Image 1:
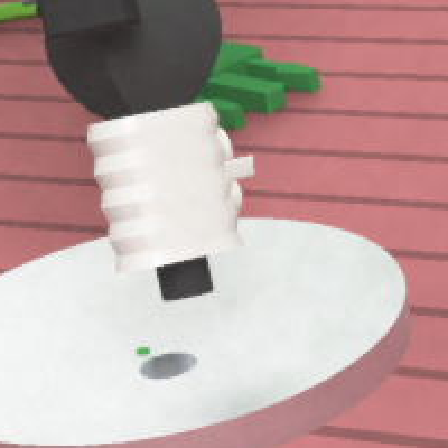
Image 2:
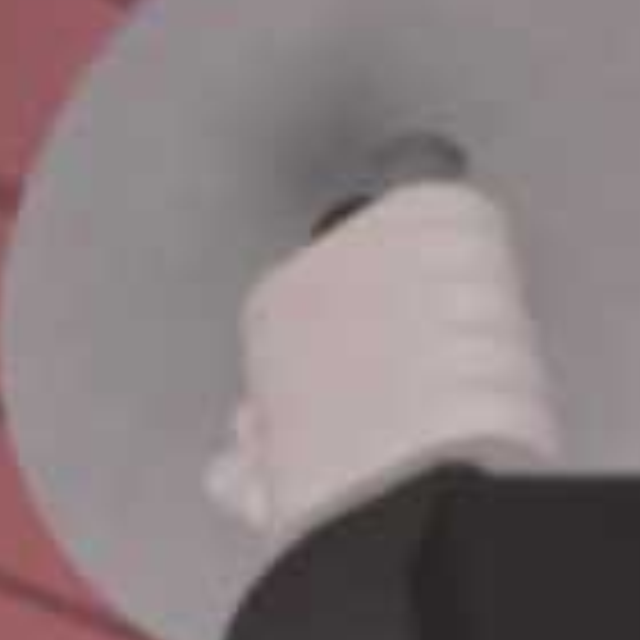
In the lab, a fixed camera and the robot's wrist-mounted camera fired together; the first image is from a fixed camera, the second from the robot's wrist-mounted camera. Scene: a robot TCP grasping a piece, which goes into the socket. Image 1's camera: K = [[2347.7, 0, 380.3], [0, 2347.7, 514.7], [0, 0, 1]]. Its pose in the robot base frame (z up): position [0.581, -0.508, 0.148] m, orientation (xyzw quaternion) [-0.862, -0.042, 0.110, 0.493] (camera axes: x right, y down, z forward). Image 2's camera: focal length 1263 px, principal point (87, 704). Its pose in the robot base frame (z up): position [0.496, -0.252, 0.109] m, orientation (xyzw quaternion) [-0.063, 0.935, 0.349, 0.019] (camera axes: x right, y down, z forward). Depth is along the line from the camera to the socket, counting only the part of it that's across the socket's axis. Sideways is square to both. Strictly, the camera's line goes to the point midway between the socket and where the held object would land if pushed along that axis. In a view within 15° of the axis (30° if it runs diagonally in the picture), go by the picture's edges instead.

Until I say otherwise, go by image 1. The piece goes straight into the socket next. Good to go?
No. Swing the piece's back end 20° nearer to the camera, pivoting on its tip. Move the piece 4.8 mm to the left and 1.0 mm further from the camera. Then push it straight in.
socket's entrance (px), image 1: (168, 365)
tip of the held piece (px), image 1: (188, 296)
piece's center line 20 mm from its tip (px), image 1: (158, 155)
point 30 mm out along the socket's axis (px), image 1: (126, 170)
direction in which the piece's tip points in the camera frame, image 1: [0.20, 0.97, 0.16]
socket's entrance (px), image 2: (414, 188)
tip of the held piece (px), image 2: (360, 237)
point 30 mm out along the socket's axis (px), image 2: (472, 359)
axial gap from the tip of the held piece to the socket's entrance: 10.3 mm
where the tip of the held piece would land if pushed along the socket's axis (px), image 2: (349, 188)
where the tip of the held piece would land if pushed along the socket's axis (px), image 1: (202, 361)
